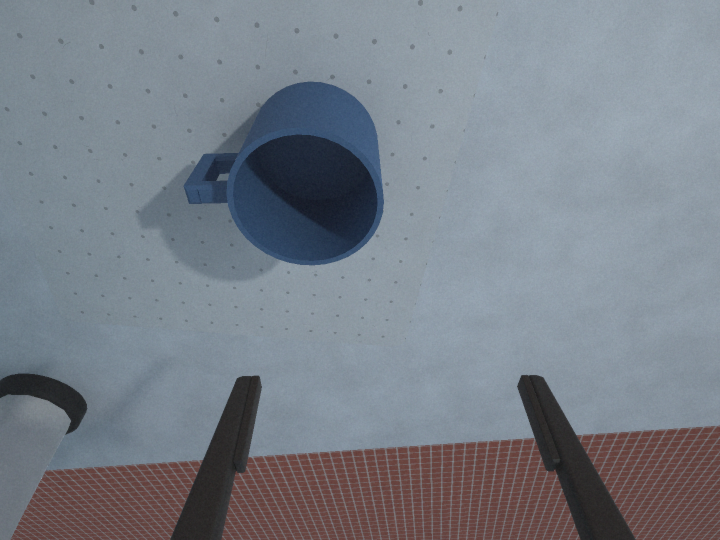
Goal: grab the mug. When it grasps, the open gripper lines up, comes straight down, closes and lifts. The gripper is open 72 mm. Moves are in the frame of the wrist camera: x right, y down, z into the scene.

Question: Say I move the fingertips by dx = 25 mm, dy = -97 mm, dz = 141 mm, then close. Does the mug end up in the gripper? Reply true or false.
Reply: true

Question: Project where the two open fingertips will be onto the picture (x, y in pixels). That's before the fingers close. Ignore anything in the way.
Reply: (356, 159) and (476, 159)

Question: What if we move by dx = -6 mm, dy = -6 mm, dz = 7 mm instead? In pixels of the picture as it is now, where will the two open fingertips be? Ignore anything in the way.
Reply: (247, 353) and (490, 352)

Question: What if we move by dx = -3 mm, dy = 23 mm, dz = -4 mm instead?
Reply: (247, 467) and (512, 466)
